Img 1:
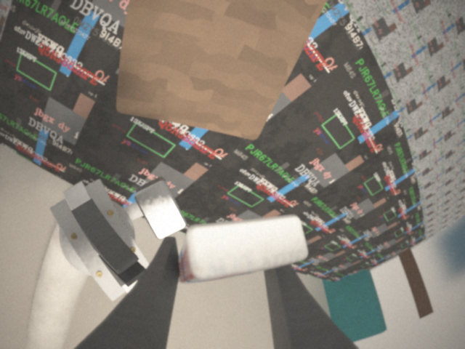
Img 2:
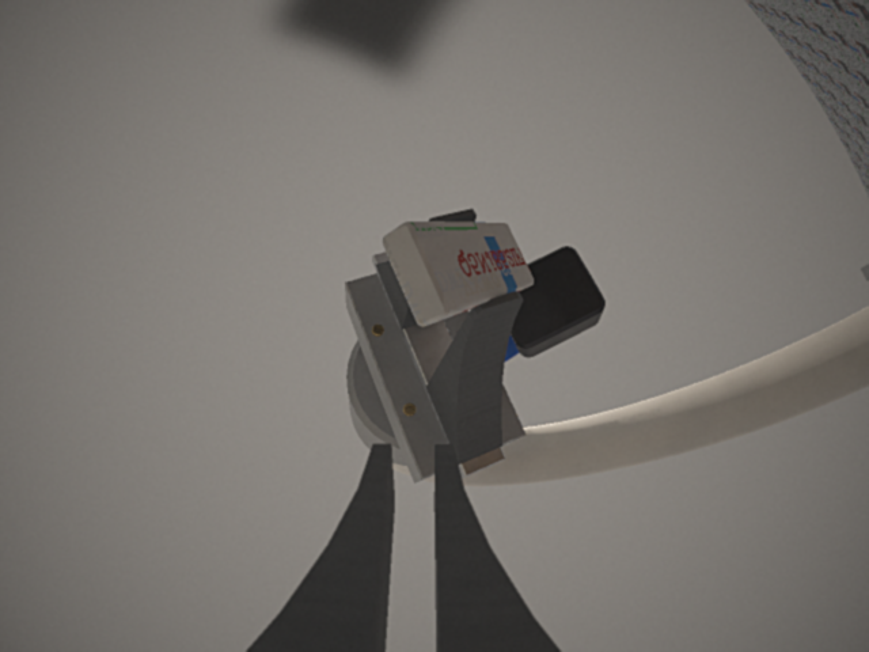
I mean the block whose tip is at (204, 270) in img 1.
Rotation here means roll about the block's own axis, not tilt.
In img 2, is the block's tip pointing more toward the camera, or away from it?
Toward
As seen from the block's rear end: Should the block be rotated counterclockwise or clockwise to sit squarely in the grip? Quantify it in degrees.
Clockwise, 10°
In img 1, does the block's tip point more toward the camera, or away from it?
Away
